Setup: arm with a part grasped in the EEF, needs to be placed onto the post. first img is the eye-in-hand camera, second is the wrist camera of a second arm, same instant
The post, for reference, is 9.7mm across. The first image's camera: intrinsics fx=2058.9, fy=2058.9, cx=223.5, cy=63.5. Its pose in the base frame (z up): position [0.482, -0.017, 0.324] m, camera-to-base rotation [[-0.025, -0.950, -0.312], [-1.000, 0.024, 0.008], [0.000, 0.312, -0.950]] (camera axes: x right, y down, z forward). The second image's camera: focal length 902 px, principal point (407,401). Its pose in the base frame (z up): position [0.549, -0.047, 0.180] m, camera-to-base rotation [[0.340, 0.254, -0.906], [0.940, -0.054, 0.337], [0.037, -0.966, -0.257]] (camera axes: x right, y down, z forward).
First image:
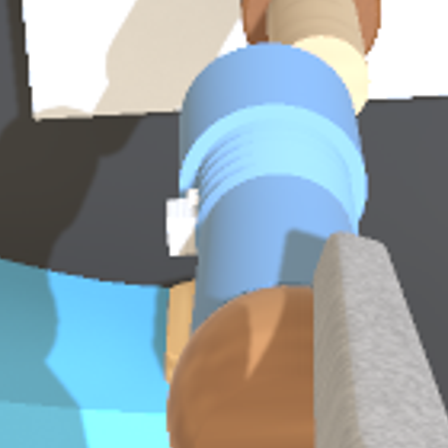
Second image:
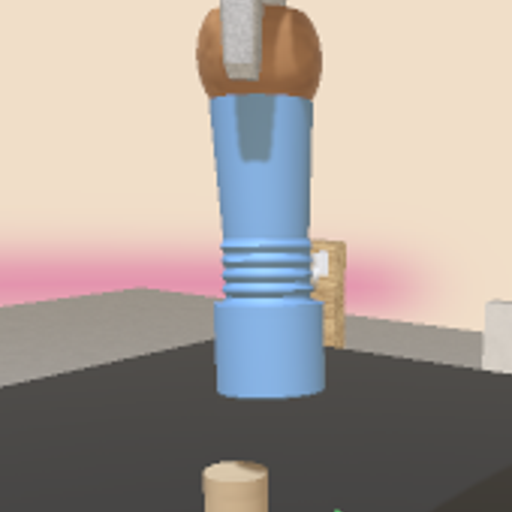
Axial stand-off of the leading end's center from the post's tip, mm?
12.7 mm
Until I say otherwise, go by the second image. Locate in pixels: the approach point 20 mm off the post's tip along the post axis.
(234,343)
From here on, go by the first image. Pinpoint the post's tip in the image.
(321,83)
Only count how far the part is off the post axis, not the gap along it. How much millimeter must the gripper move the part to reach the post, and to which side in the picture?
5.4 mm to the right
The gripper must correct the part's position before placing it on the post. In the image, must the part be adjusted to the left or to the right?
To the right
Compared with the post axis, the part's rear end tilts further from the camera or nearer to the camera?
further
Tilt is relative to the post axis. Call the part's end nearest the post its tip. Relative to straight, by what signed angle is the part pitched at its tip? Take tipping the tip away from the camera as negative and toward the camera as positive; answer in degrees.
+6°
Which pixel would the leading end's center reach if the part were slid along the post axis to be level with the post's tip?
(264,78)
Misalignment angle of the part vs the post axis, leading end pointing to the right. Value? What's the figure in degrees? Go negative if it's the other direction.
0
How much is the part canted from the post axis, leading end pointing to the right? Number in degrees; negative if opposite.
0
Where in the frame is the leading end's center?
(267,122)
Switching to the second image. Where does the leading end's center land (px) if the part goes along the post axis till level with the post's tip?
(272,469)
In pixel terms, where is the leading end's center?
(271,390)
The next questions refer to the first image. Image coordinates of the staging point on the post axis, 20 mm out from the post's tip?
(331,155)
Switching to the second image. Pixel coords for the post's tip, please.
(235,471)
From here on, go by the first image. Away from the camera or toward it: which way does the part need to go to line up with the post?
away
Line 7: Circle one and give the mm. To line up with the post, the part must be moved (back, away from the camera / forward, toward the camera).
Back, away from the camera, 1.0 mm
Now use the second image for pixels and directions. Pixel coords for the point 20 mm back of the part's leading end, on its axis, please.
(267,257)
